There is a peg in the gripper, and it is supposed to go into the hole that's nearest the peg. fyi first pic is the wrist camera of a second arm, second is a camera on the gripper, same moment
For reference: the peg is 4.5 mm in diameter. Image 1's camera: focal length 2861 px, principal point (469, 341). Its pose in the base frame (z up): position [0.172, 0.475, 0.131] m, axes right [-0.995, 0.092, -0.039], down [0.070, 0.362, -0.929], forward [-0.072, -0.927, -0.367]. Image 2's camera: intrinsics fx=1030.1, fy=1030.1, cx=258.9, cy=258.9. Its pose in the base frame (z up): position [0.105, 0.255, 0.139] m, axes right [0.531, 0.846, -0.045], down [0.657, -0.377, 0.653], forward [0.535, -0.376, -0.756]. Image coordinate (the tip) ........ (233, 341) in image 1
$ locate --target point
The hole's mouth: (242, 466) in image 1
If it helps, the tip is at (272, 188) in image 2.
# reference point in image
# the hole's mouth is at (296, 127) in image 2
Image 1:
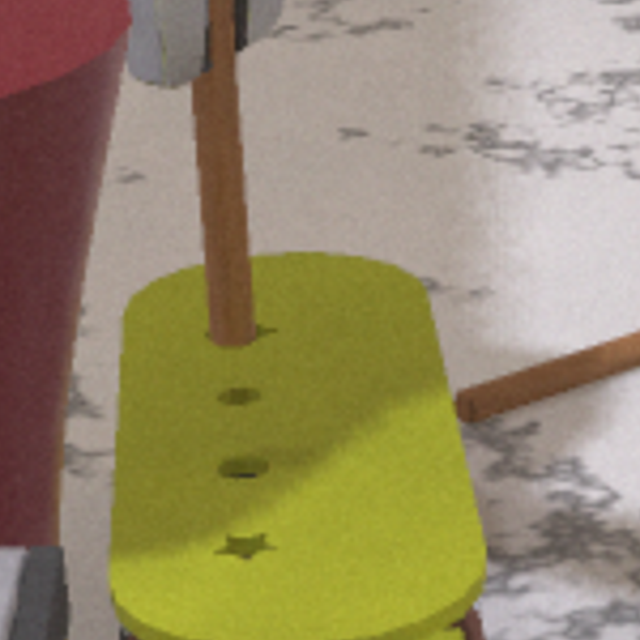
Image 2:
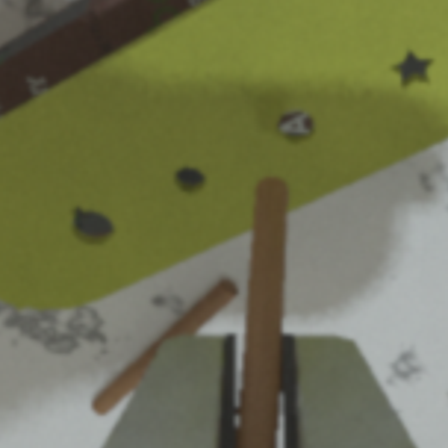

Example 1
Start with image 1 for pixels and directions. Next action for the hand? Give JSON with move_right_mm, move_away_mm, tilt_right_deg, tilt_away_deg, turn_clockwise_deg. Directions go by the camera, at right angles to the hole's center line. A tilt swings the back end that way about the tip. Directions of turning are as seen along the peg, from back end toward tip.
{"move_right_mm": 0.0, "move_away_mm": -3.5, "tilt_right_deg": 0, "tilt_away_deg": 0, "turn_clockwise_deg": 0}
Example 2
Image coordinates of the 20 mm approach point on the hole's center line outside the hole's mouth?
(228, 280)
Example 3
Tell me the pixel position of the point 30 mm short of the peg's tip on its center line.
(211, 51)
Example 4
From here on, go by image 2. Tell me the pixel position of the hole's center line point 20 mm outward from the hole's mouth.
(293, 213)
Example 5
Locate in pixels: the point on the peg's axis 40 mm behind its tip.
(258, 413)
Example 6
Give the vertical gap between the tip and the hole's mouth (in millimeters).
12 mm
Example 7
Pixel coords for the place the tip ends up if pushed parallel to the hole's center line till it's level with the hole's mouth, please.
(275, 137)
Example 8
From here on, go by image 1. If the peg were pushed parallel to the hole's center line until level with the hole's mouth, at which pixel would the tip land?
(241, 452)
